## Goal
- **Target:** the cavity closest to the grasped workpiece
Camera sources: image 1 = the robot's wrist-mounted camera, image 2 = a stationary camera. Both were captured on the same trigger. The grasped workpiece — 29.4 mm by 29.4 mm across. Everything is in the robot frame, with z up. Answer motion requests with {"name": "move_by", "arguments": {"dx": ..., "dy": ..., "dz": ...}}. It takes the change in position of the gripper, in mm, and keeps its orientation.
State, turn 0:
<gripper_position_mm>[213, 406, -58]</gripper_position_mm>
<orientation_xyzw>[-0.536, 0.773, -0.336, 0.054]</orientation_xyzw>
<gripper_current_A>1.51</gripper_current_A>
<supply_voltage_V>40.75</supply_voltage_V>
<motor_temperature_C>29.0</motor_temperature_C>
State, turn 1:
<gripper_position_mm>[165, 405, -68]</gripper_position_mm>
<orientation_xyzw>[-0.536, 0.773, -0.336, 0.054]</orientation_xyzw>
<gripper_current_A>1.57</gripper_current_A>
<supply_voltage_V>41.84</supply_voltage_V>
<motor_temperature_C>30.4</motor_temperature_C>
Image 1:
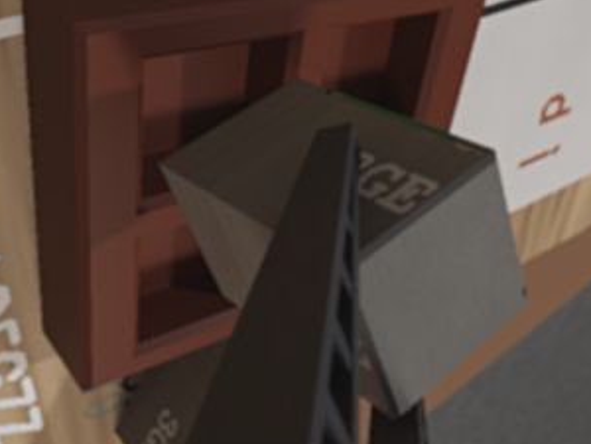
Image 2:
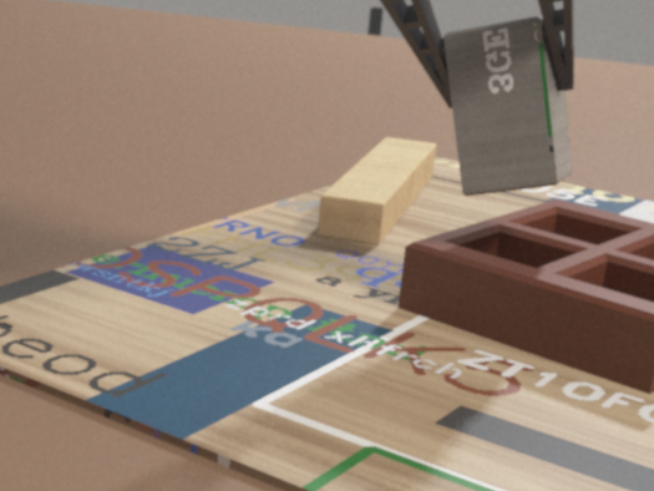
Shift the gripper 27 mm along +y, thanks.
{"name": "move_by", "arguments": {"dx": 0, "dy": 27, "dz": 0}}
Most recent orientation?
[-0.536, 0.773, -0.336, 0.054]
